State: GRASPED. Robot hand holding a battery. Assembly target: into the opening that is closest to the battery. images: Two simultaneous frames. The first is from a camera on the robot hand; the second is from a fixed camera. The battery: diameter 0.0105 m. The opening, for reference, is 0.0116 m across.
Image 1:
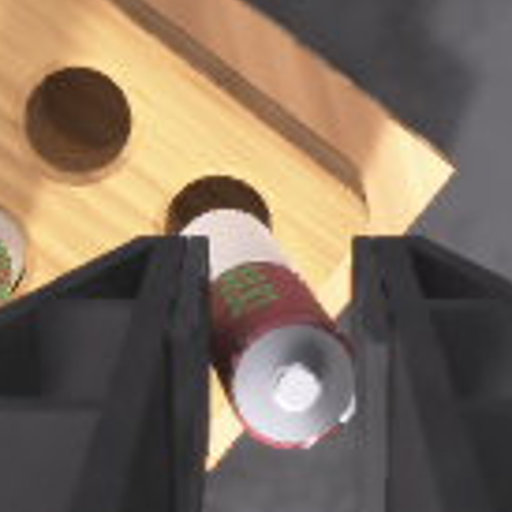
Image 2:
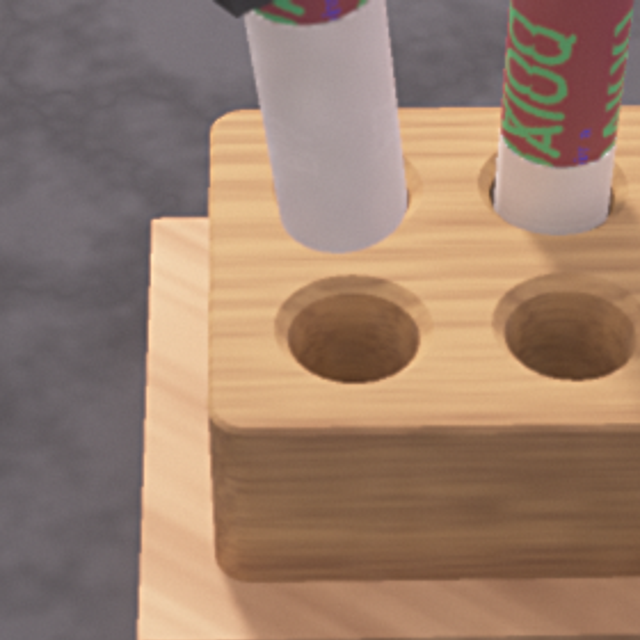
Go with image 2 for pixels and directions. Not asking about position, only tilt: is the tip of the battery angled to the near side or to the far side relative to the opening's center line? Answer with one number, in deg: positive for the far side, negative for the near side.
+6
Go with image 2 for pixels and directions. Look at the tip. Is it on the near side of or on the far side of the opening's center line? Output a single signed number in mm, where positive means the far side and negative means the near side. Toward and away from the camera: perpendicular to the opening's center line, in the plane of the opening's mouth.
-0.5
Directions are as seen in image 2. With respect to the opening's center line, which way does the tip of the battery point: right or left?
right
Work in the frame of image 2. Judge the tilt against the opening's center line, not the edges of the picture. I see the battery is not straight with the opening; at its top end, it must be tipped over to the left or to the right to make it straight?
It must be tipped to the right.
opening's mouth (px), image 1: [217, 230]
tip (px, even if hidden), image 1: [224, 260]
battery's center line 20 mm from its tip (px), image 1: [252, 309]
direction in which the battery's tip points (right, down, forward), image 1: [-0.15, -0.19, 0.97]
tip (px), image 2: [343, 209]
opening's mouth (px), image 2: [353, 328]
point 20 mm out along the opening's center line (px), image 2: [357, 140]
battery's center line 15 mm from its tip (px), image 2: [323, 68]
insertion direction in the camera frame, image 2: [-0.02, 0.63, 0.78]
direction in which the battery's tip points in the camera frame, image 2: [0.10, 0.54, 0.83]
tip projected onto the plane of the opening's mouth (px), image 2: [342, 332]
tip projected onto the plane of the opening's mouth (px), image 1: [228, 232]
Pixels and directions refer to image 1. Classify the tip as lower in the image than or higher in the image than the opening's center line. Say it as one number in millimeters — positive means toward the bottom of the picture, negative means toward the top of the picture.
+0.3
